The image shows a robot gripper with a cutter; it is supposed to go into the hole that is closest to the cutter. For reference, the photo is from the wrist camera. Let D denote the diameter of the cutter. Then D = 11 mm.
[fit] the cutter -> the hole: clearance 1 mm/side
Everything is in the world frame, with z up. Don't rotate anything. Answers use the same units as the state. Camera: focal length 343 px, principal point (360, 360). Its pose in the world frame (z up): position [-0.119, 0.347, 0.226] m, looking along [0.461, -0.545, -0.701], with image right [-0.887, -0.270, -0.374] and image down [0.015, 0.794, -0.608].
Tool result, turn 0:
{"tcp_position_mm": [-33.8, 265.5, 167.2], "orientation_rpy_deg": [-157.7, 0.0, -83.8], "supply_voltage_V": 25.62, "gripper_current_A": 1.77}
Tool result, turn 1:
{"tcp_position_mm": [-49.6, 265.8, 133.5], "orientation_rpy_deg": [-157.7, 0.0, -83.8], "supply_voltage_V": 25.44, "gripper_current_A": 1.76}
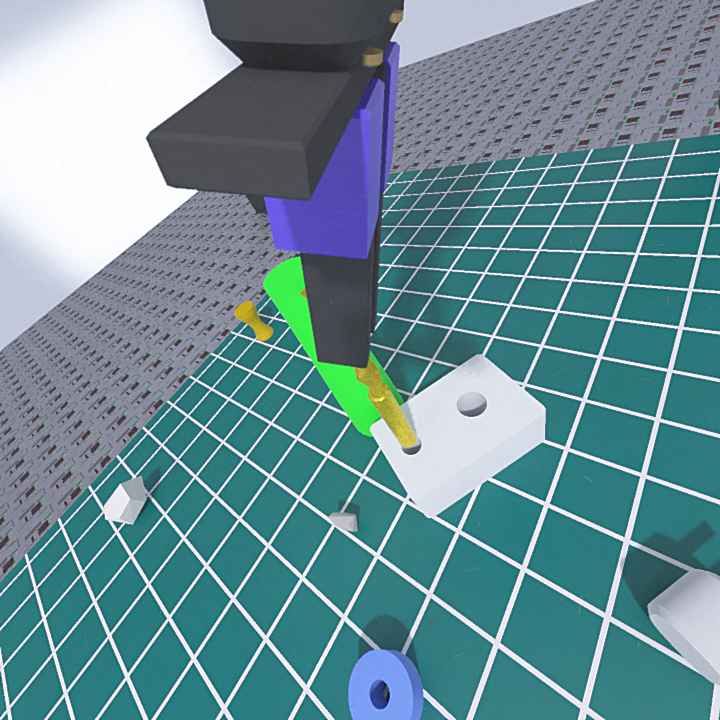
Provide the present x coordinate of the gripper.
-49.6

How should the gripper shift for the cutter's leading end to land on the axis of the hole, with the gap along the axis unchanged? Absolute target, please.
[-49.6, 265.8, 133.5]

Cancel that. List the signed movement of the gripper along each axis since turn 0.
[-15.8, 0.3, -33.7]
